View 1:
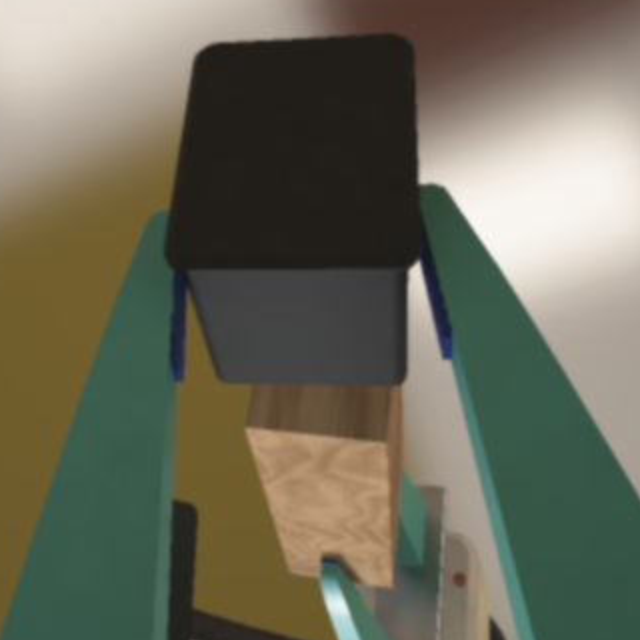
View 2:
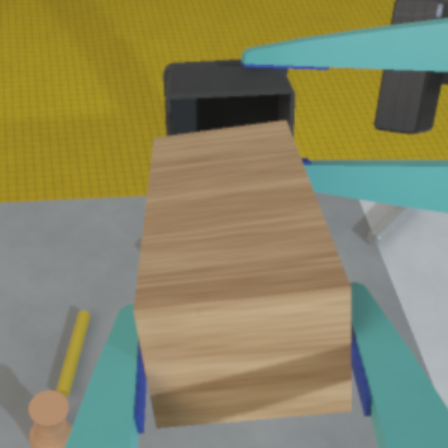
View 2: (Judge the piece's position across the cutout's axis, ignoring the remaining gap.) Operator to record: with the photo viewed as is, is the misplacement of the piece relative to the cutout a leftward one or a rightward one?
Leftward
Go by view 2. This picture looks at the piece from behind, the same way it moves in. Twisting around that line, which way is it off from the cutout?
Counterclockwise.
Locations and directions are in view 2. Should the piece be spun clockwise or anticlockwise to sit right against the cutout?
clockwise
